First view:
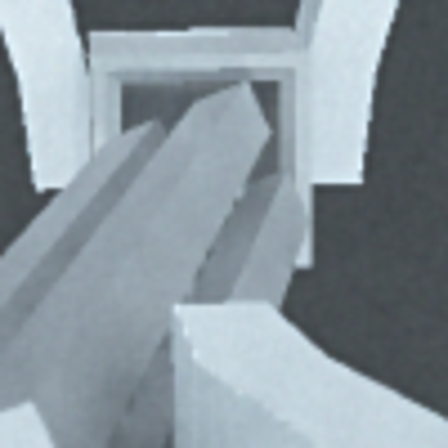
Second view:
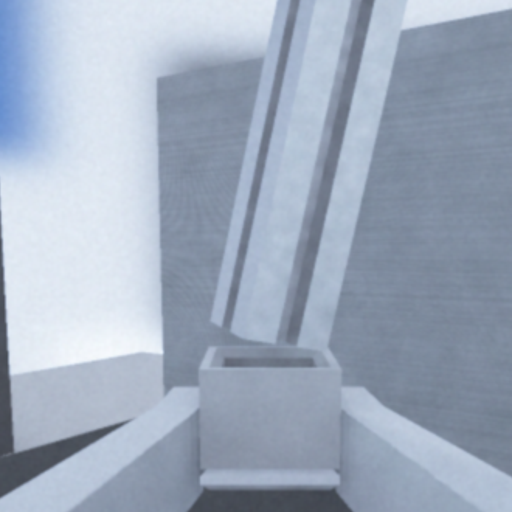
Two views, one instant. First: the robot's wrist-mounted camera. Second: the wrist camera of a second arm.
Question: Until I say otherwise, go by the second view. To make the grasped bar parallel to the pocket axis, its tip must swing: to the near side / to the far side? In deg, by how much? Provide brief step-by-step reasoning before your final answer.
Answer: If it were straight, the grasped bar would be seen about 82° from end-on
It's seen about 83° from end-on
Its rear end leans 83 - 82 = 1° to the far side, so its tip points to the near side
=> far side, 1°

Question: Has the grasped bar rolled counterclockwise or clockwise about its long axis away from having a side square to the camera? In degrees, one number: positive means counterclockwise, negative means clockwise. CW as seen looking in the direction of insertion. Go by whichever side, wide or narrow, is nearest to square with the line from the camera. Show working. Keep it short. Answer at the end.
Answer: Across its tip, its midline runs from (225, 329) to (305, 341)
Square to the camera, that would run from (222, 326) to (310, 345)
So it's rolled about 26° counterclockwise
=> 26

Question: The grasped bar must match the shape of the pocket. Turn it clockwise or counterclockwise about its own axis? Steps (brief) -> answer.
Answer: Across its tip, its midline runs from (225, 329) to (305, 341)
Matched to the pocket, that would run from (222, 326) to (310, 345)
So it's rolled about 24° counterclockwise
=> clockwise

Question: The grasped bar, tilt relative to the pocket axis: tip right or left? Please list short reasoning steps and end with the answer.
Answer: Tip at (266, 335)
50 mm back along its center line: (316, 109)
If it were straight, that would be at (266, 103)
The difference has a component of 49.4 px right
At about 4.69 px/mm, that's 49.4 / 4.69 = 10.5 mm
Its rear end leans asin(10.5 / 50) = 12° that way, so its tip points left
=> left

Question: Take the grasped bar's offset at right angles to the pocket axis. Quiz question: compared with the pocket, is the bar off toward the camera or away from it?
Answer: Away from it
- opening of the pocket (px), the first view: (201, 162)
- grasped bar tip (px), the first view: (208, 179)
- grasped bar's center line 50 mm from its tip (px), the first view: (143, 286)
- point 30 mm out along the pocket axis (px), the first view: (220, 212)
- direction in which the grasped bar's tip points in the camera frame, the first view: [0.24, -0.20, 0.95]
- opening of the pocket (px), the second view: (269, 356)
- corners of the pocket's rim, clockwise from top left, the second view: (224, 349), (312, 349), (320, 365), (219, 365)
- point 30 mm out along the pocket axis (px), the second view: (269, 220)
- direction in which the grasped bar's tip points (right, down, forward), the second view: [-0.21, 0.97, 0.13]
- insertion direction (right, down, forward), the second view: [0.00, 0.99, 0.15]
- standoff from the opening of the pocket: 4.5 mm
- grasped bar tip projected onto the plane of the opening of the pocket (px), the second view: (266, 355)
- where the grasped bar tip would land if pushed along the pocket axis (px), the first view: (205, 172)

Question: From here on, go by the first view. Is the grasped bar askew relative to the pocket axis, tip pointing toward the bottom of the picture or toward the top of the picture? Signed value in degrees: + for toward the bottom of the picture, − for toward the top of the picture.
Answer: -1

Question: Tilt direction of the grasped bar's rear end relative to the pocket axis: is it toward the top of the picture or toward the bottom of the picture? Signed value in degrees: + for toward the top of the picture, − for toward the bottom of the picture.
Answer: -1
